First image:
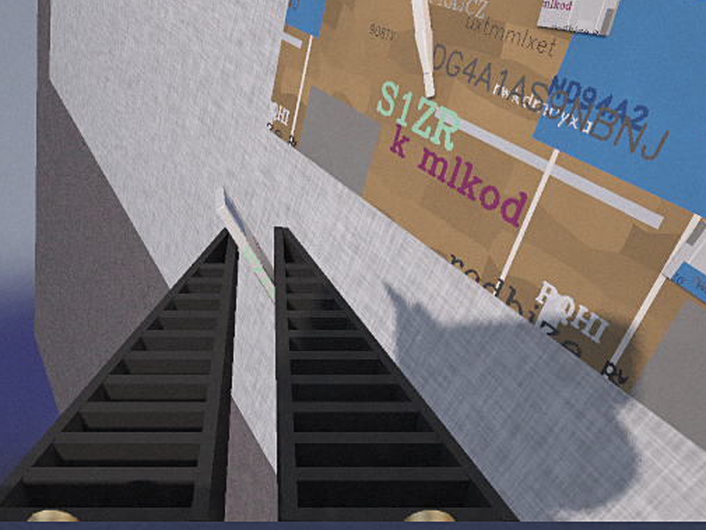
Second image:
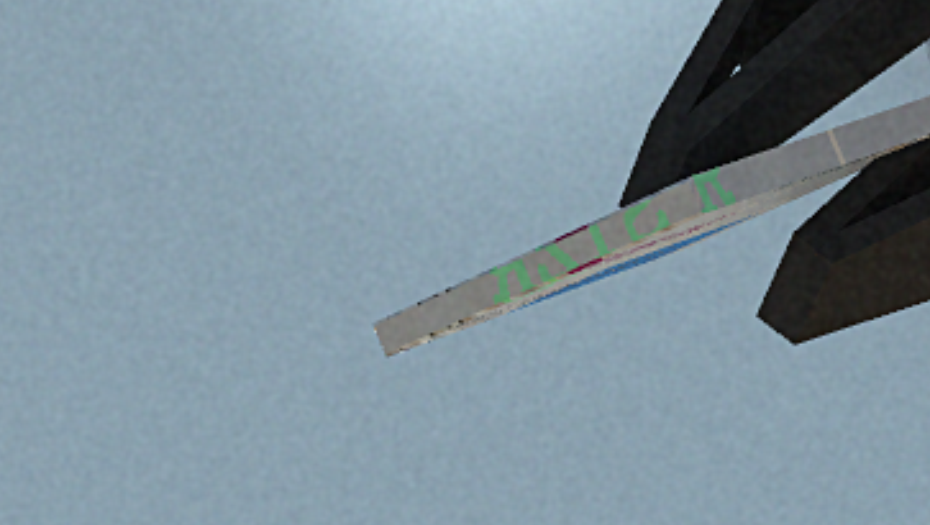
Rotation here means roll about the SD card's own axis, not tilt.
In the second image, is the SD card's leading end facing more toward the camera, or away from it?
toward
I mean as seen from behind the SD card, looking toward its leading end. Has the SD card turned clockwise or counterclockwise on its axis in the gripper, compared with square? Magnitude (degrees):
counterclockwise, 30.5°
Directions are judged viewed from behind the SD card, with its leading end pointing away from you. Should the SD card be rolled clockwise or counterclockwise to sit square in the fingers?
clockwise
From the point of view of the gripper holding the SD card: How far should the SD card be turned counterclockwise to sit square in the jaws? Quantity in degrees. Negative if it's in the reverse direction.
-30.5
